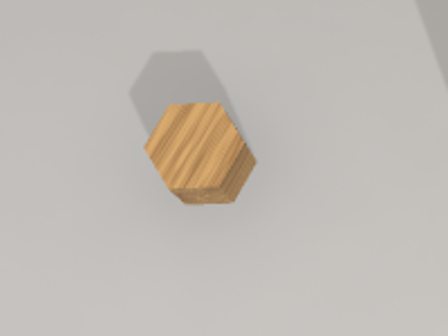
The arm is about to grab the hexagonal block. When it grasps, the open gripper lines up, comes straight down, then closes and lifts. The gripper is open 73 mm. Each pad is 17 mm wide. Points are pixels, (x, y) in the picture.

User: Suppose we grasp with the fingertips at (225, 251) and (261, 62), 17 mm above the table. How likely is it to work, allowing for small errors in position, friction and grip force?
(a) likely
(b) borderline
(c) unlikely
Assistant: b
